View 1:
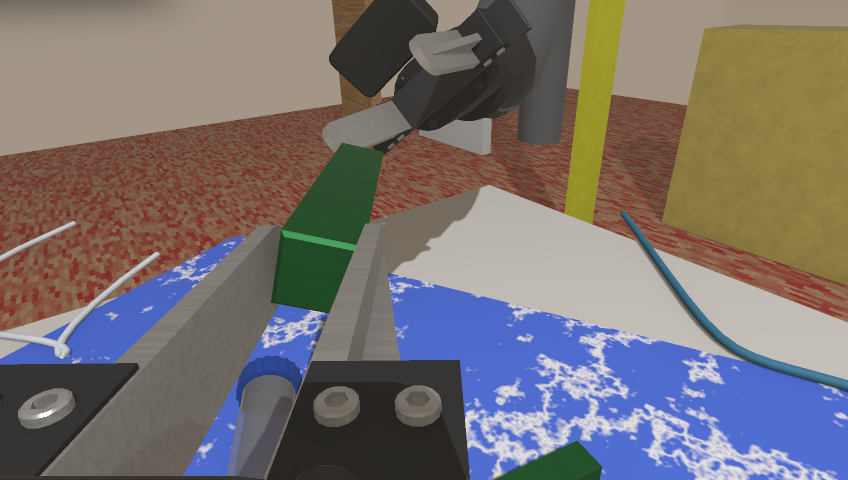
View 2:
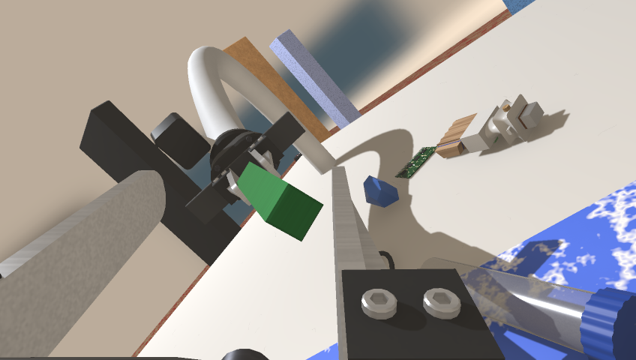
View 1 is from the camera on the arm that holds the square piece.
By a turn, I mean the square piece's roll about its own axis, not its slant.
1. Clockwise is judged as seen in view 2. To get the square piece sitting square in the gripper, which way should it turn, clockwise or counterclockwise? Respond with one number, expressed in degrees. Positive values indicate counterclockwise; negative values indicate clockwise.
-15.0
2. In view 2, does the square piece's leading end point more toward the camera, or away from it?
toward
